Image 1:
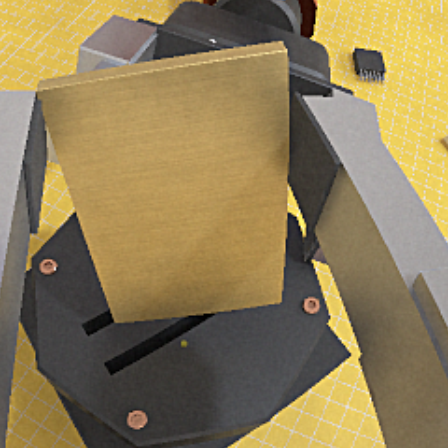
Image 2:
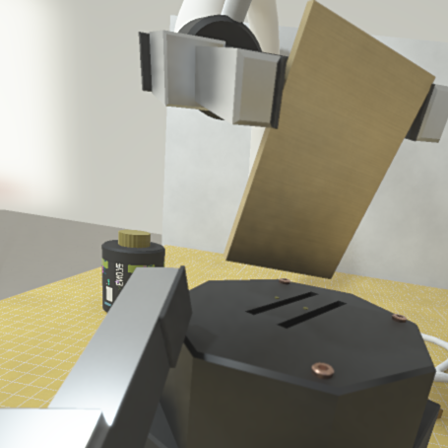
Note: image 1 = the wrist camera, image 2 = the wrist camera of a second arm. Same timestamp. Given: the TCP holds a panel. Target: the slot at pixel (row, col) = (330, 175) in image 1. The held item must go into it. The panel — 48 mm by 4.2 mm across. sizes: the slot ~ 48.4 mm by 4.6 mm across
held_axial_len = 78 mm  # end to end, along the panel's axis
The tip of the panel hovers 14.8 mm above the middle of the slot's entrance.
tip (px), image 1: (197, 309)
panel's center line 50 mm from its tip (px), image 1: (179, 178)
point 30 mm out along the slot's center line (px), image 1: (180, 297)
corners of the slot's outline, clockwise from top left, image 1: (103, 363), (233, 286), (241, 297), (110, 375)
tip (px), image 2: (280, 268)
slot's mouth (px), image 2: (286, 301)
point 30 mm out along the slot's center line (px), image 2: (297, 230)
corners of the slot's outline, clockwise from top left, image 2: (244, 311), (311, 291), (319, 294), (253, 315)
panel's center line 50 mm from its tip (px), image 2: (335, 140)
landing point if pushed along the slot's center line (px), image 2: (275, 303)
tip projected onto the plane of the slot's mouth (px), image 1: (193, 324)
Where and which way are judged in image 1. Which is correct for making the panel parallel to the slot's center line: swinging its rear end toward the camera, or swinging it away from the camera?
toward
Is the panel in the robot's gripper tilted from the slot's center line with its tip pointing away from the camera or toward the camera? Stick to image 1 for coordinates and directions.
toward
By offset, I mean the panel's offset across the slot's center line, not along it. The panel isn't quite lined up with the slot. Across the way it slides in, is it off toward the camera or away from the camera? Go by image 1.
away
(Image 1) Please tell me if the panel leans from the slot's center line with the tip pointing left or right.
right
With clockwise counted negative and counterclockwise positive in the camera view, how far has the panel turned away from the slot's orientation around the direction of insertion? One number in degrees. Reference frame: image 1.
-29.4°
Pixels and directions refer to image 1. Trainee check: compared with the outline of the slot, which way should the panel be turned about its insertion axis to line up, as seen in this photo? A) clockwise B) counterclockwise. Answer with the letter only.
B
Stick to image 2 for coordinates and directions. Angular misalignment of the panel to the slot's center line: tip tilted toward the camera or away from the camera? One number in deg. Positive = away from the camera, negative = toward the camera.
10.5
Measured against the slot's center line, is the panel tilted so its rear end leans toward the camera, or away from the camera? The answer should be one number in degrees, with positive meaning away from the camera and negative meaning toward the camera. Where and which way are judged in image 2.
-10.5
